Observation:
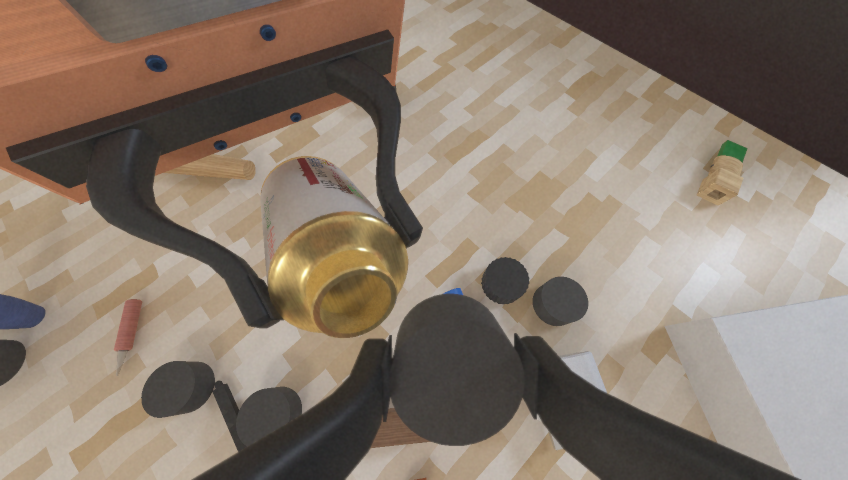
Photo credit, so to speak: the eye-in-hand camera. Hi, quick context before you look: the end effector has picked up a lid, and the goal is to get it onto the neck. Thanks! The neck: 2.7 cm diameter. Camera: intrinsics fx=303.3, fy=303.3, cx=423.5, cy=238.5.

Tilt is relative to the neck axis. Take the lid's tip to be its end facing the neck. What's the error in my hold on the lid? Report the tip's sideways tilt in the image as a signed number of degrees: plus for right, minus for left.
14.5°
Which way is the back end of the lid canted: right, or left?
It's canted left.
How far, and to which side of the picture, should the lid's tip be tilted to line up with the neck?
14.5° to the left
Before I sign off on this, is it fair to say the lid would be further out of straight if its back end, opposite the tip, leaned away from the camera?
No
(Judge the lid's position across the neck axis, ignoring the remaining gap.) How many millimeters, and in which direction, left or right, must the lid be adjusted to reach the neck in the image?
17.7 mm, left
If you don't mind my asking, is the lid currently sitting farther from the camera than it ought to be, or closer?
farther
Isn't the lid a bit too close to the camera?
No
